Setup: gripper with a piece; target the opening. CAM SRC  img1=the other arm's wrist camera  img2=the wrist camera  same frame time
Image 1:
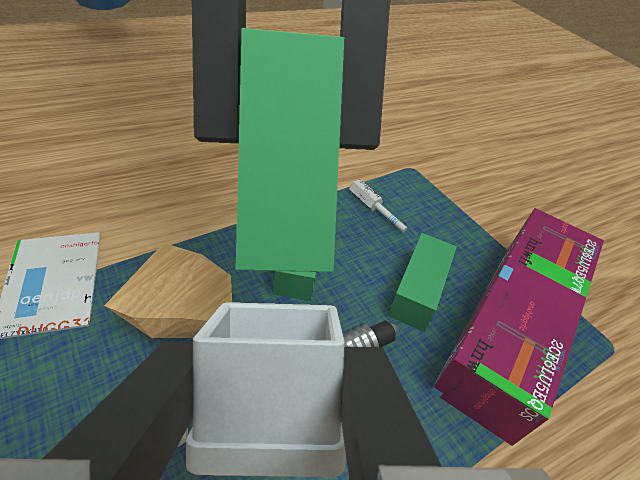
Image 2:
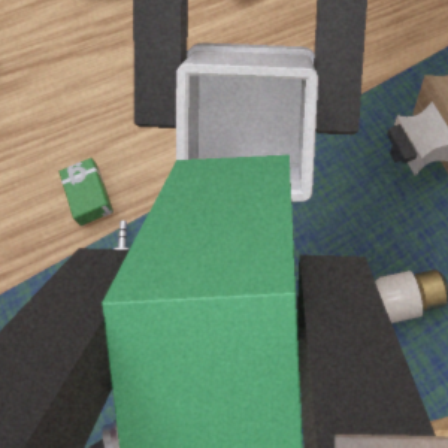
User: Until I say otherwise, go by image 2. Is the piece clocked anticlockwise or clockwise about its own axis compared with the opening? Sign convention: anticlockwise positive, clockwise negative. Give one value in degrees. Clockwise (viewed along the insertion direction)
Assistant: 5

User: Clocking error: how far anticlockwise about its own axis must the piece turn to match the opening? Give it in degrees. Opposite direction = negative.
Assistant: -5

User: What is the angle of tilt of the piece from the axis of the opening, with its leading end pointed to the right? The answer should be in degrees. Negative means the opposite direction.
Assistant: 0

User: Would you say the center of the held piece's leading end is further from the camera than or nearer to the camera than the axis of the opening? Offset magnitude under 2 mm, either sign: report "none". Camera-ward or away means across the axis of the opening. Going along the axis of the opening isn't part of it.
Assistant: Further

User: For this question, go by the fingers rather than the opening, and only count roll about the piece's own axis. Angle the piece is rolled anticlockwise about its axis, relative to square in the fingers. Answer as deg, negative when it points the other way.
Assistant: 5

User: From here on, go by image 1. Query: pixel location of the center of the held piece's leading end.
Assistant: (283, 263)

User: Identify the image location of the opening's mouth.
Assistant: (274, 319)

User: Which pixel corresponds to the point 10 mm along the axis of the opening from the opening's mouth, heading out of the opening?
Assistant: (275, 285)

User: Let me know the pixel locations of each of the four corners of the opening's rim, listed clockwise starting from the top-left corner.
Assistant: (230, 304), (326, 307), (331, 339), (206, 336)

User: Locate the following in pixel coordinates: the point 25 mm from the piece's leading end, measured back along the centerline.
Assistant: (286, 184)

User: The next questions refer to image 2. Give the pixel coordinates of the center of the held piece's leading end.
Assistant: (236, 210)

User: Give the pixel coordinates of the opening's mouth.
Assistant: (245, 134)

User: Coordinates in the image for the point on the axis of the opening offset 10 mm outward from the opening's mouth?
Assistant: (244, 145)

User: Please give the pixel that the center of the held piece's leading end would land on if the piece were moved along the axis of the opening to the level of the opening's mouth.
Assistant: (239, 190)

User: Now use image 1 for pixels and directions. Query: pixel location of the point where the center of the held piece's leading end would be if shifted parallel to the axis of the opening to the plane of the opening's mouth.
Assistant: (282, 305)

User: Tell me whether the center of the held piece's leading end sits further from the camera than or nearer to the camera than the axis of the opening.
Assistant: Further

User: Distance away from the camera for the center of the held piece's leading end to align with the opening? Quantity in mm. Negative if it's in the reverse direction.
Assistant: -16
